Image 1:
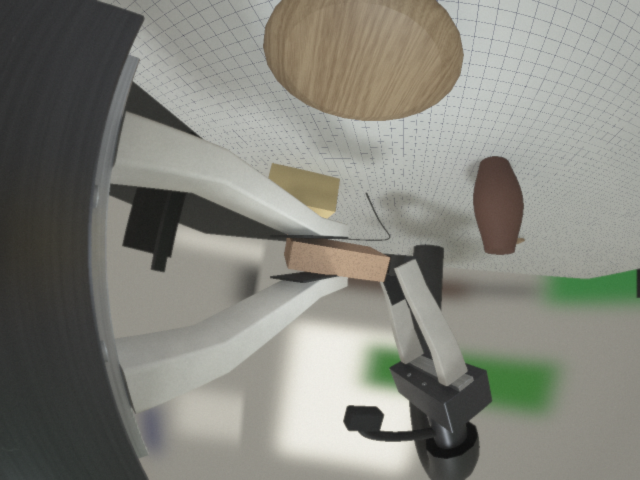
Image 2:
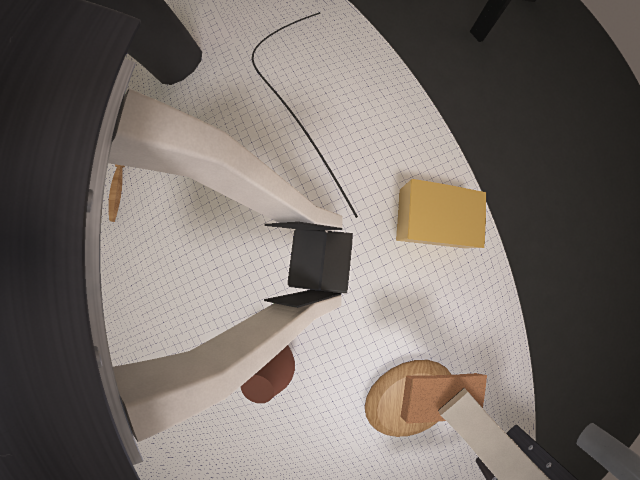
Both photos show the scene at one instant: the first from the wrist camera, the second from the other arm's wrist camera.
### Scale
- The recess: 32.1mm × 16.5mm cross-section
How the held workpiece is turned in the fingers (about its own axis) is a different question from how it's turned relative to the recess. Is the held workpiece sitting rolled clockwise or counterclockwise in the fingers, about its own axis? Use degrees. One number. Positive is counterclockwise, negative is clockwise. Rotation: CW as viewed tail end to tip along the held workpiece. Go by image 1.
-11

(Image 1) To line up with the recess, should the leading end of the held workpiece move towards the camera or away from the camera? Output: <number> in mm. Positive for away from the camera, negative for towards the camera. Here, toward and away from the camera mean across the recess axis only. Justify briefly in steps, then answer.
Image 1: tip at x=377, y=263, recess at x=382, y=263
Image 2: tip at x=406, y=399, recess at x=350, y=264
Let g be the gap along the axis, d the offset away from image 1's camera, and s the offset downward in image 1
s ≈ 0.1 mm
In image 1 it looks 3.1 mm out along the axis: 0.89 g + 0.46 d = 3.1
In image 2 it looks 84.9 mm across the axis (down is positive): -1.0 d - 0.05 s = 84.9
Solving: g = 47.4 mm, d = -84.9 mm
=> 84.9

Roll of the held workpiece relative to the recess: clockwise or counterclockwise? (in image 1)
Clockwise

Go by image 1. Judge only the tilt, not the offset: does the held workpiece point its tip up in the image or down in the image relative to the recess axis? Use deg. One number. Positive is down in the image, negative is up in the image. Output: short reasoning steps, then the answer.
Tip at x=377, y=263
50 mm back along its center line: x=300, y=250
If it were straight, that would be at x=299, y=257
The difference has a component of 6.7 px up in the image
At about 1.72 px/mm, that's 6.7 / 1.72 = 3.9 mm
Its tail end leans asin(3.9 / 50) = 4° that way, so its tip points down in the image
=> 4

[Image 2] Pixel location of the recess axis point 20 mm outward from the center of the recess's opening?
x=382, y=267

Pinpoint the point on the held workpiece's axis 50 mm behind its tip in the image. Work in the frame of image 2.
x=471, y=395

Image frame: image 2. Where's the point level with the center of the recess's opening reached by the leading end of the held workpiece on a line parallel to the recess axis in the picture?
x=334, y=393

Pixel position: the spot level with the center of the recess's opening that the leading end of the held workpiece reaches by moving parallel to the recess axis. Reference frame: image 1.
x=435, y=266
